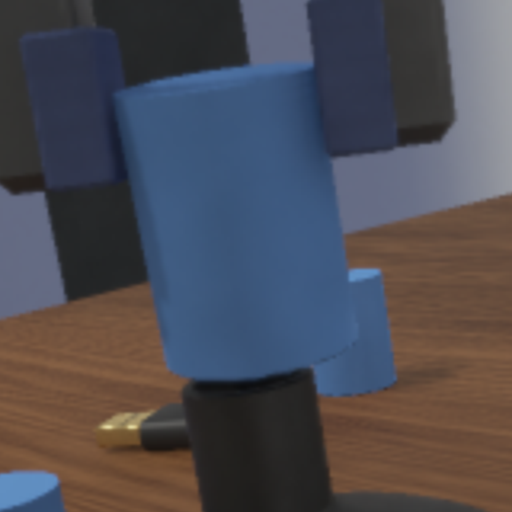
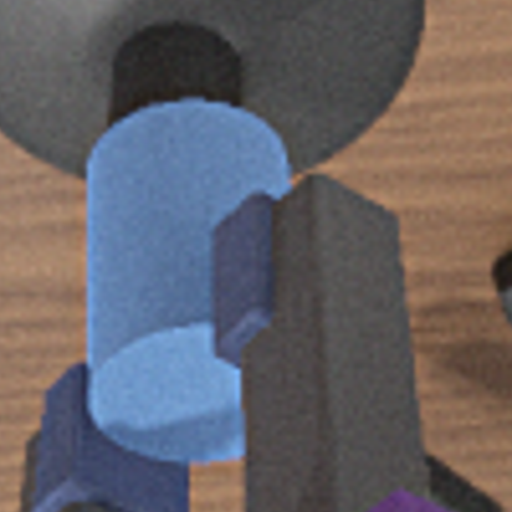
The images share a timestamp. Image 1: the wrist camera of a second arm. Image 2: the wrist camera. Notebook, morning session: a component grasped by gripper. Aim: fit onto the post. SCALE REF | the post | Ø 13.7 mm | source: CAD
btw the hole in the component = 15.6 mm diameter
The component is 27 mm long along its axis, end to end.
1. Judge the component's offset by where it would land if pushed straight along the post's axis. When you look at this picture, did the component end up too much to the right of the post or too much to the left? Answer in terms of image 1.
right

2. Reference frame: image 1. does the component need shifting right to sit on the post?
no

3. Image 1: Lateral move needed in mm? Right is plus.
-2.0 mm

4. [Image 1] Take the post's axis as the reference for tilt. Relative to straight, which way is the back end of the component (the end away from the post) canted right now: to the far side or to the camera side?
Camera side
